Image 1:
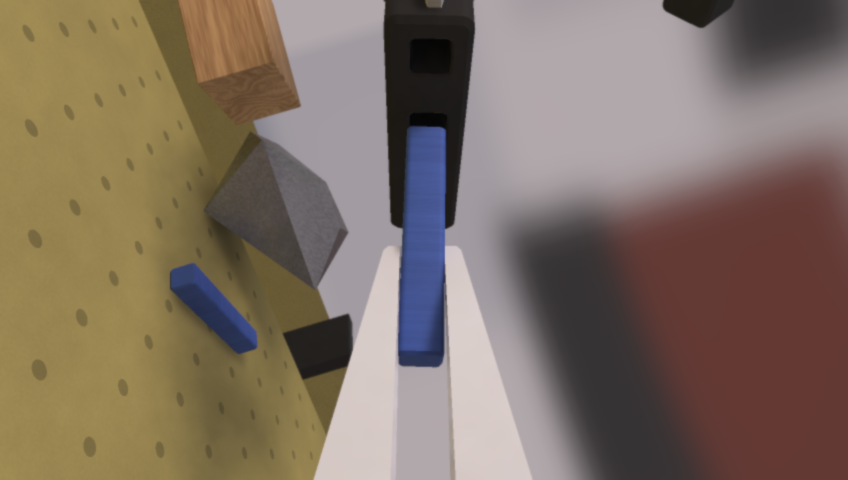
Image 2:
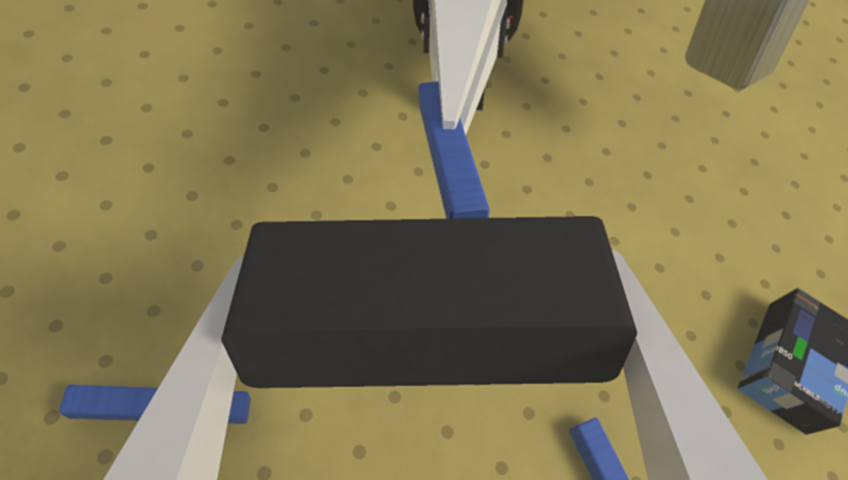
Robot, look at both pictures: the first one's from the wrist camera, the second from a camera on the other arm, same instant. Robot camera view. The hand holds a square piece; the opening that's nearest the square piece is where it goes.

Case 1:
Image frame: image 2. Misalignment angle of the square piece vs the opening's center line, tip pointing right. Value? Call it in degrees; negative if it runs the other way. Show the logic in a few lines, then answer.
Tip at [469, 223]
50 mm back along its center line: [439, 116]
If it were straight, that would be at [460, 114]
The difference has a component of 20.5 px left
At about 3.1 px/mm, that's 20.5 / 3.1 = 6.6 mm
Its rear end leans asin(6.6 / 50) = 8° that way, so its tip points right
=> 8
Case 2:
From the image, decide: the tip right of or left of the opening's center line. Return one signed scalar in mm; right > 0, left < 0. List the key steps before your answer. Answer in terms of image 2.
Tip at [469, 223], opening at [455, 244]
Gap along the axis ≈ 8.1 mm
Pushed straight in, it lands at [471, 245]
Its miss has a component of 15.9 px right
Scale that way ≈ 3.93 px/mm
Offset = 15.9 / 3.93 = 4.0 mm
=> 4.0
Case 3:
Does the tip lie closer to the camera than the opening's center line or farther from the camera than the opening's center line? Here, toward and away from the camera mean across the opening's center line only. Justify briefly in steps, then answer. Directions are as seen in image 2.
Image 2: tip at [469, 223], opening at [455, 244]
Image 1: tip at [425, 137], opening at [427, 128]
Let g be the gap along the axis, d the offset away from image 2's camera, and s the offset to the right in image 2
s ≈ 4.0 mm
In image 2 it looks 5.3 mm out along the axis: 0.73 g - 0.68 d + 0.01 s = 5.3
In image 1 it looks -0.6 mm across the axis (right is positive): -0.99 d + 0.11 s = -0.6
Solving: g = 8.2 mm, d = 1.1 mm
=> Farther
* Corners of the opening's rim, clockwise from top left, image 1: [409, 113], [447, 114], [445, 141], [409, 141]
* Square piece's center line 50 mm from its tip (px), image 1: [421, 305]
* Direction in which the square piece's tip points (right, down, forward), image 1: [0.02, -0.88, 0.48]
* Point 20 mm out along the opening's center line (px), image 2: [452, 191]
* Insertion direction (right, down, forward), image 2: [0.01, 0.73, -0.69]
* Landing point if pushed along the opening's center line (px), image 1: [426, 117]
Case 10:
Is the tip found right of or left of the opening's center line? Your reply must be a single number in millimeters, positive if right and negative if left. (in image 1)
-0.6
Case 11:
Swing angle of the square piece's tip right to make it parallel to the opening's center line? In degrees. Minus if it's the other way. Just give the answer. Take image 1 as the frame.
-1
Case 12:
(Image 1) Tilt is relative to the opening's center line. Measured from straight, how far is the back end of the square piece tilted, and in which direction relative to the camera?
8°, away from the camera
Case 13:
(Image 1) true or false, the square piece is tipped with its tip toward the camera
true
